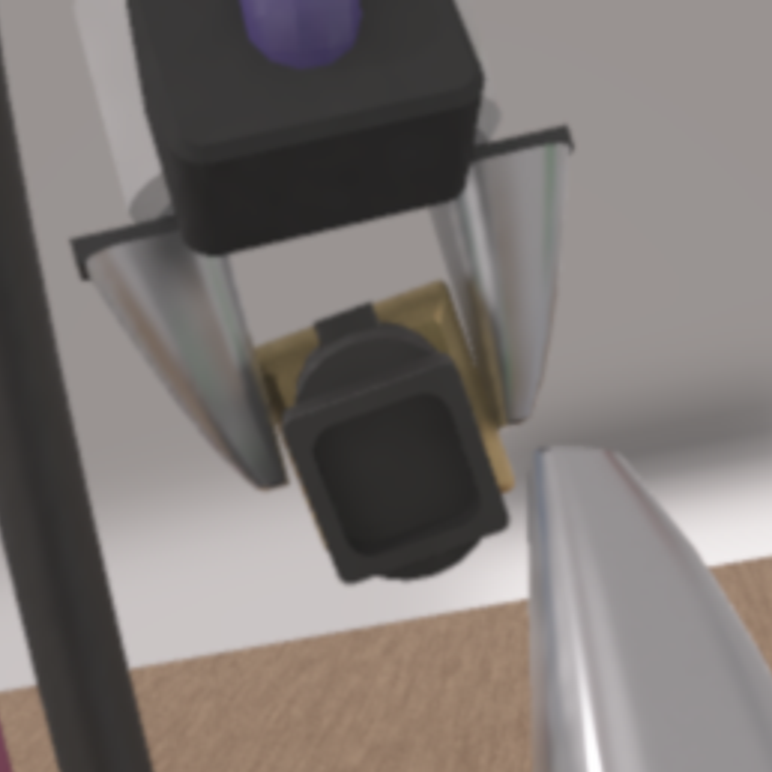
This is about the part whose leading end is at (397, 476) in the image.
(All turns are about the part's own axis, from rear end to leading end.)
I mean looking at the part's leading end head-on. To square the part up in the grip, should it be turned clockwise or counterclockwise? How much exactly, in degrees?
8° clockwise

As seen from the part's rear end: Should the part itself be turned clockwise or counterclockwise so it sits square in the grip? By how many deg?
8° counterclockwise

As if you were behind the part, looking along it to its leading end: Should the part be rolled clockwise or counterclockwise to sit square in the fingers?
Counterclockwise

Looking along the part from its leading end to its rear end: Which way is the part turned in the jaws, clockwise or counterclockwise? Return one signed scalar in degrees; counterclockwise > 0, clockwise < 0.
8
